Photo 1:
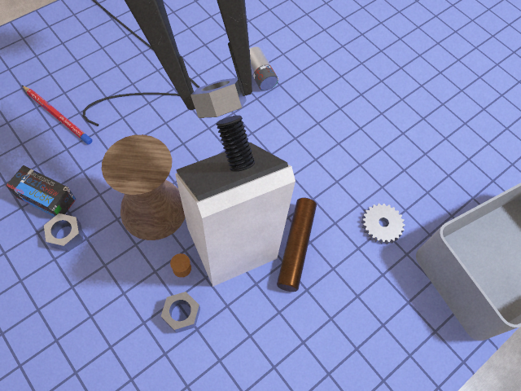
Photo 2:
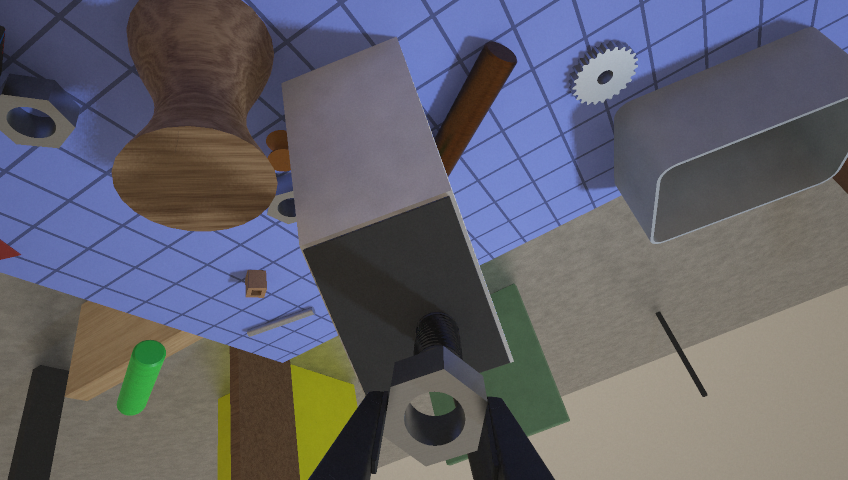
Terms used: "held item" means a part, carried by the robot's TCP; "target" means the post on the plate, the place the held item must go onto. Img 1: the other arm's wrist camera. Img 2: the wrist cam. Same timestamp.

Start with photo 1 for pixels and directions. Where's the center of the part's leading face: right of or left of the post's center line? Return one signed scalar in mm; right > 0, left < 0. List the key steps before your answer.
Leading end at [222, 109], post at [228, 119]
Gap along the axis ≈ 8.8 mm
Pushed straight on, it lands at [226, 121]
Its miss has a component of 2.5 px left
Scale that way ≈ 1.4 px/mm
Offset = 2.5 / 1.4 = 1.8 mm
Answer: -1.8
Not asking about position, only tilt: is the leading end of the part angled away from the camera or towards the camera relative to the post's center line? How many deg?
Away, 2 degrees
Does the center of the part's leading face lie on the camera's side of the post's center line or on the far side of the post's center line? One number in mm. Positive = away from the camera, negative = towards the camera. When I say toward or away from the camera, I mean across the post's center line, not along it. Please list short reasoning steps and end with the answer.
Photo 1: leading end at [222, 109], post at [228, 119]
Photo 2: leading end at [434, 391], post at [438, 369]
Let g be the gap along the axis, d the offset away from photo 1's camera, and s the offset to the right in photo 1
s ≈ -1.8 mm
In photo 1 it looks 7.8 mm out along the axis: 0.98 g + 0.2 d = 7.8
In photo 2 it looks 7.6 mm out along the axis: 0.45 g - 0.89 d - 0.1 s = 7.6
Solving: g = 8.8 mm, d = -3.9 mm
Answer: -3.9
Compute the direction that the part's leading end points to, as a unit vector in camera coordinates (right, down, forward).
[0.27, 0.88, 0.40]
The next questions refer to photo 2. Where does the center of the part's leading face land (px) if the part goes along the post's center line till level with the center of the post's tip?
[434, 379]
